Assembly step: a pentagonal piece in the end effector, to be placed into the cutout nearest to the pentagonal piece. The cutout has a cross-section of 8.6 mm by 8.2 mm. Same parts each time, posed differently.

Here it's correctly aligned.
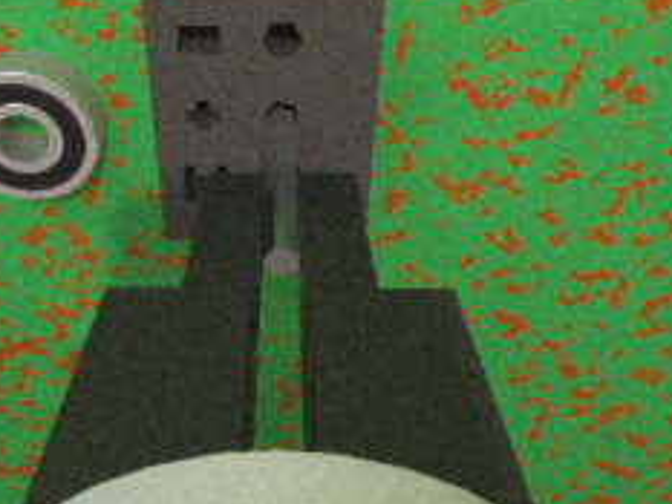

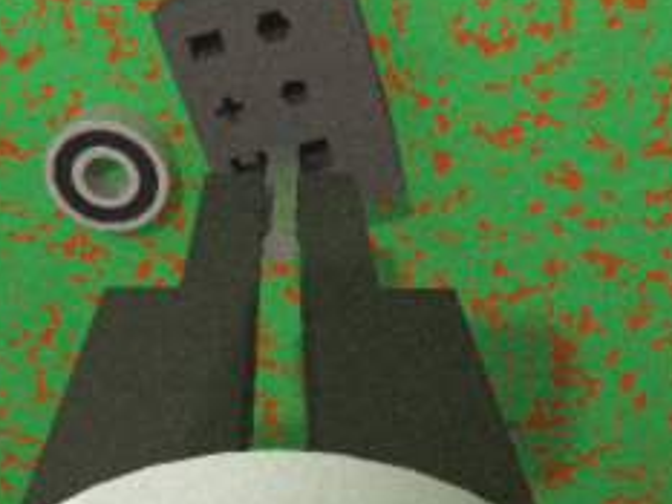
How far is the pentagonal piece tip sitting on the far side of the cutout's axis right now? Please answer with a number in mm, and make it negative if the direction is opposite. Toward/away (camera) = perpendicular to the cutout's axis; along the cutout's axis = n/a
-1.5
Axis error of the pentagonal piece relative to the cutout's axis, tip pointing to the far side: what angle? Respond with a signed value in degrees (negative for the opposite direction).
1
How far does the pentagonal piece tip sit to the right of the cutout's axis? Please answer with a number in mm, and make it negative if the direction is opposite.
-0.6
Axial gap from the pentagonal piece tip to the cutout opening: 29.4 mm

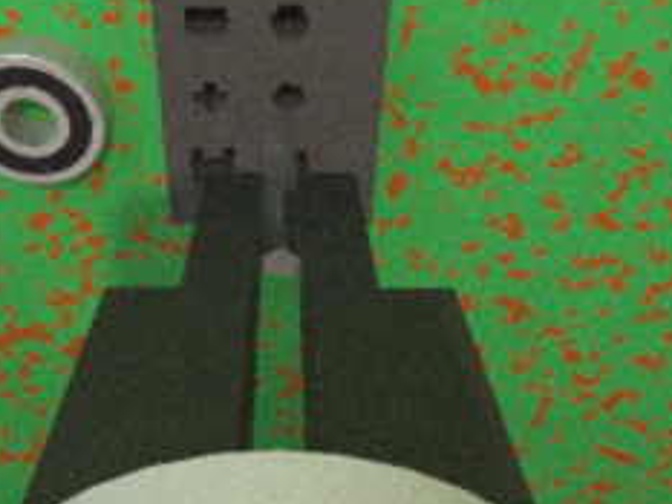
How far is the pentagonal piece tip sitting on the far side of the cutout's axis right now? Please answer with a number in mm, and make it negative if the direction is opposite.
3.3
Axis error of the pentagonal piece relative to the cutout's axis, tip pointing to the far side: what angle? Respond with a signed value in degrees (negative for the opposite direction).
0
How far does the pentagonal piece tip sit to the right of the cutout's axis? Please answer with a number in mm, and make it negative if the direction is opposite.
-2.8
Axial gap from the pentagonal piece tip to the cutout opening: 4.3 mm

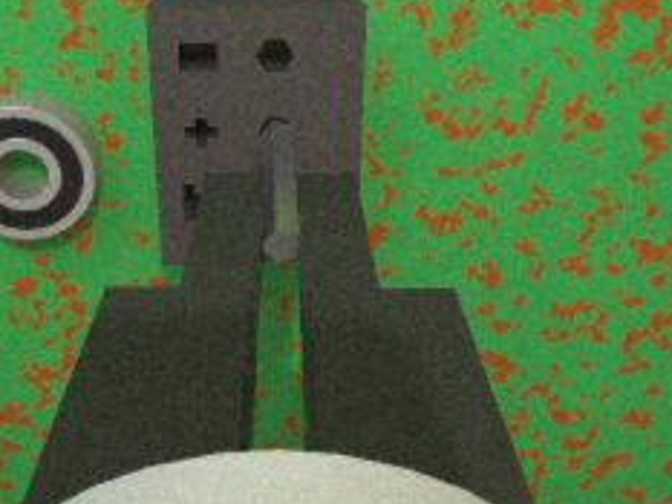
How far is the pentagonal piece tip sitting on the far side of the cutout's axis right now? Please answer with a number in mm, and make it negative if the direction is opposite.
-3.9
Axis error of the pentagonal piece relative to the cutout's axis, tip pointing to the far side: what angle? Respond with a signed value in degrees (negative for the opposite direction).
-2
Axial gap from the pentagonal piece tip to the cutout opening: 12.0 mm

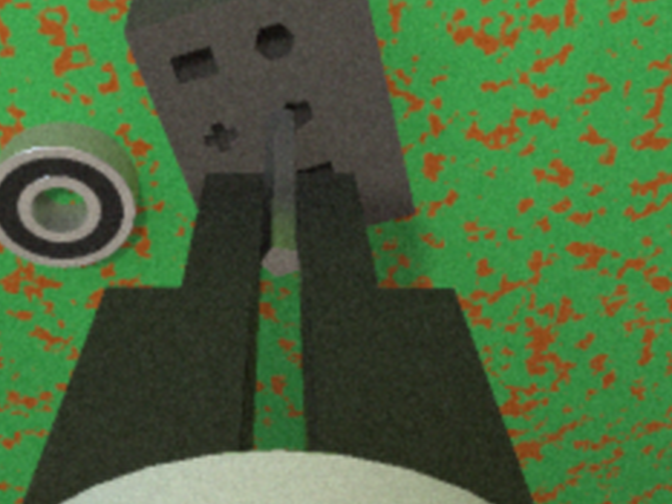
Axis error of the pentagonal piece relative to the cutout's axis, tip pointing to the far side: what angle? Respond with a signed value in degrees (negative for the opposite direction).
0
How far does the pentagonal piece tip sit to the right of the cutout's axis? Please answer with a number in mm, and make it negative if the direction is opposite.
-4.0
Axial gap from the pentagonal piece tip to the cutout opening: 0.7 mm

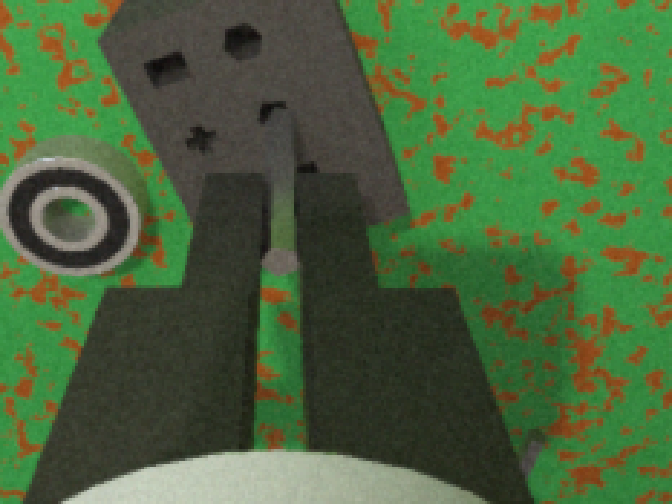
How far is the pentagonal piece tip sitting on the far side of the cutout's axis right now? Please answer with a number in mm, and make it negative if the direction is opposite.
0.4
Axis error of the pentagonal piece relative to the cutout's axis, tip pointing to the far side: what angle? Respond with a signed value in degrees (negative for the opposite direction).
-4
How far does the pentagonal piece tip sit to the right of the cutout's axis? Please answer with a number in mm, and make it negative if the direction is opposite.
1.7
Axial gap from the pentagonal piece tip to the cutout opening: 1.5 mm
